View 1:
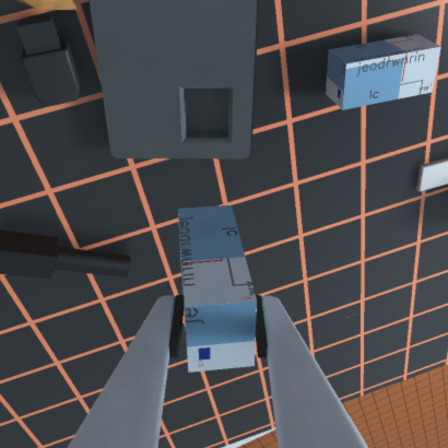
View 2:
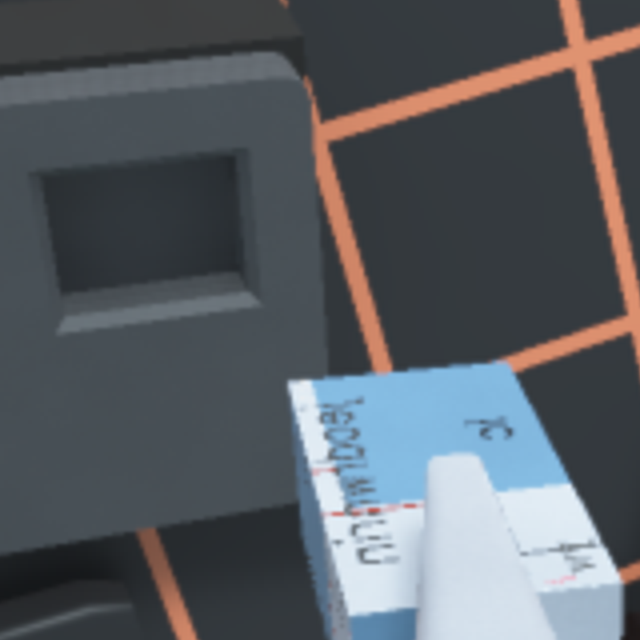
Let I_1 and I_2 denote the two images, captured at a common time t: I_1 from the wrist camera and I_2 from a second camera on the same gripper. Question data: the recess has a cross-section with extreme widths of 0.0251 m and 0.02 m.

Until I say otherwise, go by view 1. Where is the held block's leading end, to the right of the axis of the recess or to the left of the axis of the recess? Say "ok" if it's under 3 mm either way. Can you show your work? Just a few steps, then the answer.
Leading end at (205,235), recess at (206,115)
Gap along the axis ≈ 60.2 mm
Pushed straight in, it lands at (208,148)
Its miss has a component of 3.3 px to the right
Scale that way ≈ 2.19 px/mm
Offset = 3.3 / 2.19 = 1.5 mm
Answer: ok
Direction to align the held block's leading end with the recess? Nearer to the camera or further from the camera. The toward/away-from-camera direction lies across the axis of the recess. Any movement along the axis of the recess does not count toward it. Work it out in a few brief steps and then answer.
View 1: leading end at (205,235), recess at (206,115)
View 2: leading end at (403,450), recess at (150,241)
Let g be the gap along the axis, d the offset away from view 1's camera, and s the offset to the right in view 1
s ≈ 1.5 mm
In view 1 it looks 43.1 mm out along the axis: 0.47 g + 0.88 d - 0.01 s = 43.1
In view 2 it looks 16.6 mm across the axis (right is positive): 0.95 d + 0.3 s = 16.6
Solving: g = 59.9 mm, d = 17.0 mm
Answer: nearer
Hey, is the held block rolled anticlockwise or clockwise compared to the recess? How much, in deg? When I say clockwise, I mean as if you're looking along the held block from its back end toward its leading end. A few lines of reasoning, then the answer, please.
Across its leading end, its midline runs from (179,236) to (231,233)
Matched to the recess, that would run from (179,236) to (231,233)
So it's rolled about 0°
Answer: 0°
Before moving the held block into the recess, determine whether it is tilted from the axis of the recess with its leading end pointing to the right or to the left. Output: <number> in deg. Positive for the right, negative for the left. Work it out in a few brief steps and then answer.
Leading end at (205,235)
30 mm back along its center line: (214,290)
If it were straight, that would be at (203,299)
The difference has a component of 10.4 px to the right
At about 3.22 px/mm, that's 10.4 / 3.22 = 3.2 mm
Its back end leans asin(3.2 / 30) = 6° that way, so its leading end points to the left
Answer: -6
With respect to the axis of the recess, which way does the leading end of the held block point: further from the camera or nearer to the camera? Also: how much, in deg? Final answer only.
further, 8°
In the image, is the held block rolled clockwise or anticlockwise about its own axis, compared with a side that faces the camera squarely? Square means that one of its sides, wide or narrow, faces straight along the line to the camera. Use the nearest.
clockwise
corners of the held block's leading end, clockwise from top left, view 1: (177,208), (231,205), (231,260), (180,263)
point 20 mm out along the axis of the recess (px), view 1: (205,138)
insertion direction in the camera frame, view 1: [0.00, -0.55, 0.83]
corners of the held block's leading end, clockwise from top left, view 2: (287,382), (507,361), (510,513), (302,536)
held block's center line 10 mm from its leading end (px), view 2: (418,490)
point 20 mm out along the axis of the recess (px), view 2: (180,311)
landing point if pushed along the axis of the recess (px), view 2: (276,220)
